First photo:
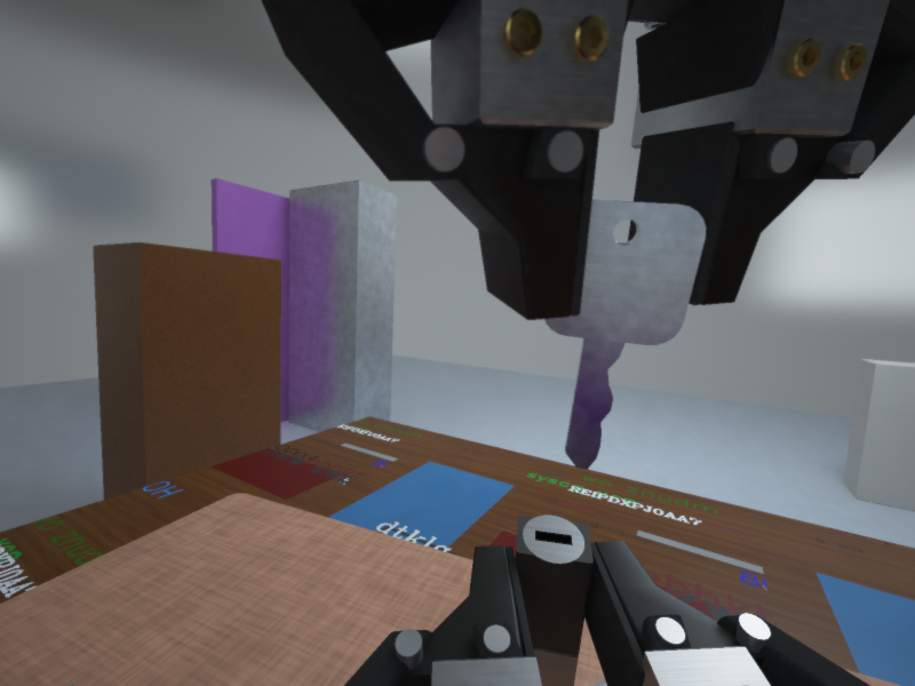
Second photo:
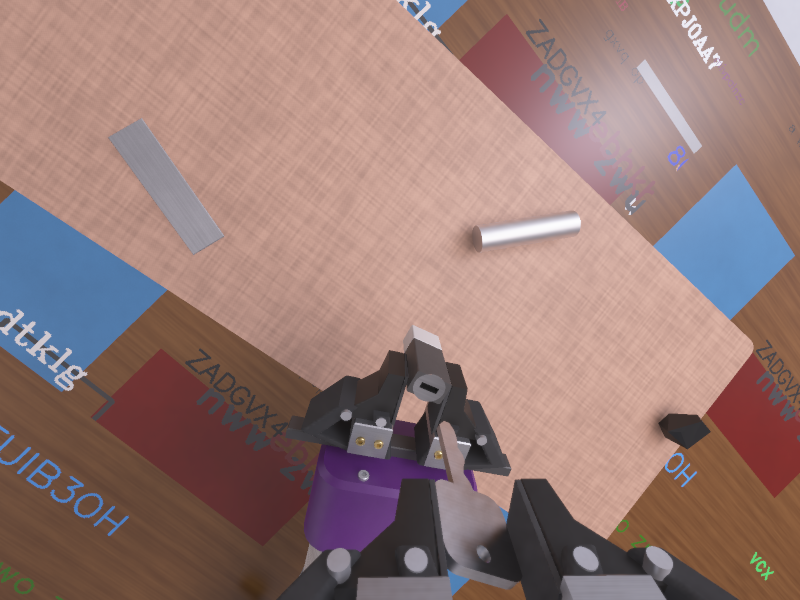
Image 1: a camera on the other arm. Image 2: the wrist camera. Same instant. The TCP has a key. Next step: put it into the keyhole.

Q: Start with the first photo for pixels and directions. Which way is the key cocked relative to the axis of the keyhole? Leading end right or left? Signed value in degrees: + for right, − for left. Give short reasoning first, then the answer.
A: Leading end at (581,465)
50 mm back along its center line: (629,204)
If it were straight, that would be at (614,204)
The difference has a component of 15.7 px right
At about 6.74 px/mm, that's 15.7 / 6.74 = 2.3 mm
Its tail end leans asin(2.3 / 50) = 3° that way, so its leading end points left
=> -3
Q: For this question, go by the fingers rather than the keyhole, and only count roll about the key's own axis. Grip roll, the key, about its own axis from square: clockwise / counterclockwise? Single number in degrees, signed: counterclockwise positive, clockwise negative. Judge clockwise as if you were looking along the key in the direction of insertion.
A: -28
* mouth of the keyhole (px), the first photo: (553,537)
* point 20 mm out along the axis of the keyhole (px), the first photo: (561,462)
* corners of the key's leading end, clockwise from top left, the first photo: (575,461), (586,462), (587,469), (576,467)
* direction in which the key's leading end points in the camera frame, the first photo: [-0.04, 0.93, 0.36]
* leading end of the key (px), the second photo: (445,424)
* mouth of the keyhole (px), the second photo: (429,388)
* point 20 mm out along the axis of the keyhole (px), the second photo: (434,421)
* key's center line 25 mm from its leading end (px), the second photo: (460,483)
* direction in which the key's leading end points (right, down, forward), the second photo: [-0.07, -0.38, 0.92]
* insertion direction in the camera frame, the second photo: [-0.03, -0.36, 0.93]
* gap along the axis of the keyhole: 19.7 mm
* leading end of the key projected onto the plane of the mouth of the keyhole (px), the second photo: (438,391)
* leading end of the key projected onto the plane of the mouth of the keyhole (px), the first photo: (572,539)
